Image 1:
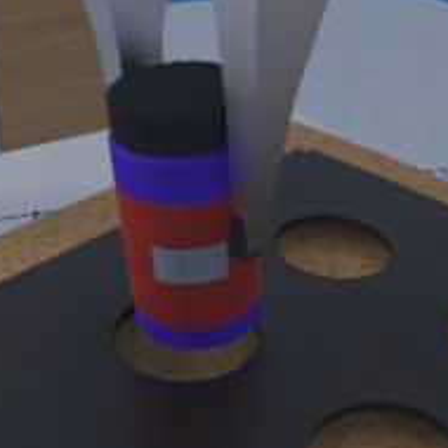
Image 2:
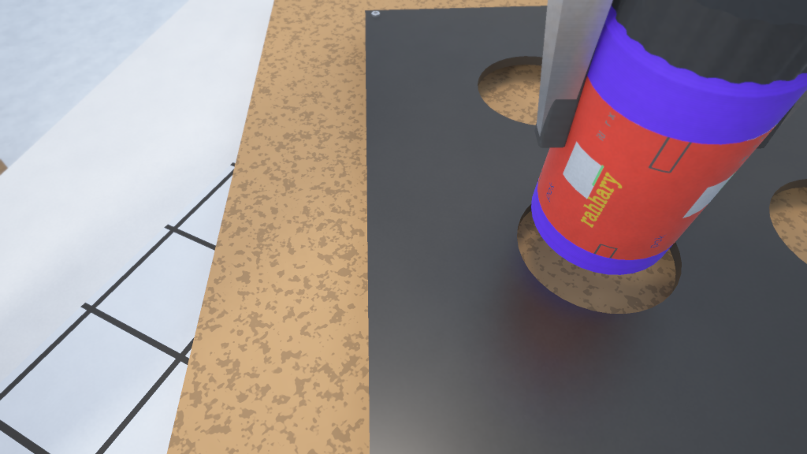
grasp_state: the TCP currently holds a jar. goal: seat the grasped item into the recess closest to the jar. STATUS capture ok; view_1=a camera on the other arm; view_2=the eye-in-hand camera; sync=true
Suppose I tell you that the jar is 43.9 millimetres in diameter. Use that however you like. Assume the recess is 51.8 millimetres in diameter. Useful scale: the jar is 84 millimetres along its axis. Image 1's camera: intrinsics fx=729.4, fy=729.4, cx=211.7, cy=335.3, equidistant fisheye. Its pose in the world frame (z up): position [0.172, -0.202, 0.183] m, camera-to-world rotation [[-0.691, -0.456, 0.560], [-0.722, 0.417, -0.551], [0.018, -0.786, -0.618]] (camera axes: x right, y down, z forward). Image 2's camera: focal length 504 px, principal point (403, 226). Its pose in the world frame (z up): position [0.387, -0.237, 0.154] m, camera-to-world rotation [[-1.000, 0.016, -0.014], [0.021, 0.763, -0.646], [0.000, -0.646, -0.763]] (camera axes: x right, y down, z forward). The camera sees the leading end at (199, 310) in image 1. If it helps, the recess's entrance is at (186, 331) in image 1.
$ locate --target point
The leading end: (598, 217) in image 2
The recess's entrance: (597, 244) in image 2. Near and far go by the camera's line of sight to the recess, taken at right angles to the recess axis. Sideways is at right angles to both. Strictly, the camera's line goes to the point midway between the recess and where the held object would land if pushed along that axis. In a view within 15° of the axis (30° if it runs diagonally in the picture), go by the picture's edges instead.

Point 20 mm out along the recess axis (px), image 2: (617, 202)
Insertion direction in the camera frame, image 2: [0.00, 0.65, 0.76]
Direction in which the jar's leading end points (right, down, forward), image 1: [0.06, 0.73, 0.68]
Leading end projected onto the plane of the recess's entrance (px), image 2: (592, 230)
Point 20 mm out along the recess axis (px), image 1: (186, 284)
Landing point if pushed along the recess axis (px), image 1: (198, 324)
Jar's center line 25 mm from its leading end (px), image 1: (193, 253)
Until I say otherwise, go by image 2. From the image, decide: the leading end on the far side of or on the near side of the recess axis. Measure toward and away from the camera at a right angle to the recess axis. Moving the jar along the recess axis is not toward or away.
Far side
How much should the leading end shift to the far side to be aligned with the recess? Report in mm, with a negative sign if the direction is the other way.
-5.0
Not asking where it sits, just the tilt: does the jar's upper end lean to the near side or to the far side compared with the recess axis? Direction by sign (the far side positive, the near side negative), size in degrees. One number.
-5
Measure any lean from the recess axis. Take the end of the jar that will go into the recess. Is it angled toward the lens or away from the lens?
Away from the lens
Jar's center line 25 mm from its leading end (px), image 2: (627, 167)
